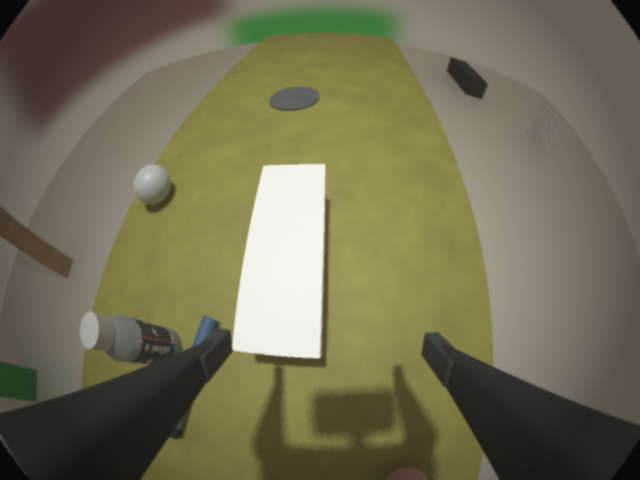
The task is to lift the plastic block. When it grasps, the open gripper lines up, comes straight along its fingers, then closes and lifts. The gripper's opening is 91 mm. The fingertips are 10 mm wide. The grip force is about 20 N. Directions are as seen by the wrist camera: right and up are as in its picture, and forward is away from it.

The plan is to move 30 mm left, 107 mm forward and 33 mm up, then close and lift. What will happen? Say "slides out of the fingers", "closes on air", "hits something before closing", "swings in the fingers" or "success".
success

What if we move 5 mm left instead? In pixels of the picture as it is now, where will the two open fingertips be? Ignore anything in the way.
(222, 339) and (412, 345)

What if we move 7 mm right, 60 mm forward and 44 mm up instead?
(268, 246) and (399, 248)

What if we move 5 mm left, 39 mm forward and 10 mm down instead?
(247, 330) and (389, 334)

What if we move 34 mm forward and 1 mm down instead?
(251, 320) and (399, 323)

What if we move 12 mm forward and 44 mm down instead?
(248, 396) and (403, 399)

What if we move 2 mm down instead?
(232, 344) and (421, 348)

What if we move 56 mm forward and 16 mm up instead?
(258, 287) and (391, 289)
